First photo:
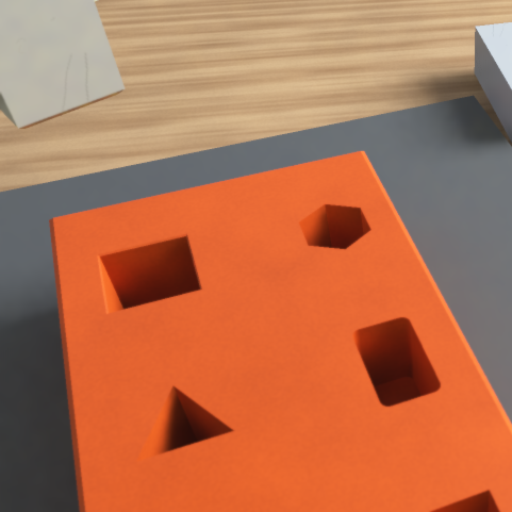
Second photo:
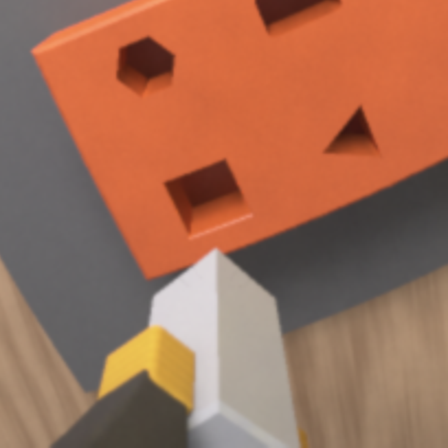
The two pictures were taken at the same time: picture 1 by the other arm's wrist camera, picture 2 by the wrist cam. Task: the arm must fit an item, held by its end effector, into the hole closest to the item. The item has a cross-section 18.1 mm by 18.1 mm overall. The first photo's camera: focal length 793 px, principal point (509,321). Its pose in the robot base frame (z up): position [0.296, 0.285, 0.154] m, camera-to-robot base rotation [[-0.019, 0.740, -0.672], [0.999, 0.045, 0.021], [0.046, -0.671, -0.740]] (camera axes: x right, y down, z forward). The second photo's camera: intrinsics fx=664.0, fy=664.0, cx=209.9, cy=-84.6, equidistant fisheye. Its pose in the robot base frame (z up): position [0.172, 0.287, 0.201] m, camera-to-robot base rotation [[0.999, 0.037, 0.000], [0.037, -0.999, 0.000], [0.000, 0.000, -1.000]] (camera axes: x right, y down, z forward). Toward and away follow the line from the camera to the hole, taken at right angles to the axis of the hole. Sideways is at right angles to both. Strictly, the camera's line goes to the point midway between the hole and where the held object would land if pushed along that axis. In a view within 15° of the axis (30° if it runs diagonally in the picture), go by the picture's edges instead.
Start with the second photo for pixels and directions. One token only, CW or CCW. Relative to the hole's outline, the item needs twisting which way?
CW
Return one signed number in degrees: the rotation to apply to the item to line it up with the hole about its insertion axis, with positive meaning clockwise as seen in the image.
20
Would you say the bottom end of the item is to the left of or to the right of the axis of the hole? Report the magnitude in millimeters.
1.5 mm right
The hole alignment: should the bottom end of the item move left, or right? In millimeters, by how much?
1.5 mm left
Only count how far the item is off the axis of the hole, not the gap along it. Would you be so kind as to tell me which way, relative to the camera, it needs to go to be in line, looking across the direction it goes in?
Toward the camera
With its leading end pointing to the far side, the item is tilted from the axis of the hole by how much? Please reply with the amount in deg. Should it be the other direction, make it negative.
0
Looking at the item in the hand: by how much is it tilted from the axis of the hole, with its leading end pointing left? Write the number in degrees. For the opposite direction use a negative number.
0
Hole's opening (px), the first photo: (148,271)
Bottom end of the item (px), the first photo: (52,91)
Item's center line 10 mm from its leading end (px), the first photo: (29,37)
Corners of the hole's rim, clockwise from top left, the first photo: (99,255), (185,234), (200,288), (108,312)
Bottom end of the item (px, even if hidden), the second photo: (214,295)
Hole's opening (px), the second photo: (207,199)
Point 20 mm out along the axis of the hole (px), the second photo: (207,232)
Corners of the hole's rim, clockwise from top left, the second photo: (163,183), (225,159), (251,214), (190,237)
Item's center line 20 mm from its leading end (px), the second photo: (214,350)
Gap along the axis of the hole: 44.9 mm
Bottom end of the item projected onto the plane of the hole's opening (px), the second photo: (213,209)
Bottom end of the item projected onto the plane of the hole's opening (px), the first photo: (131,276)
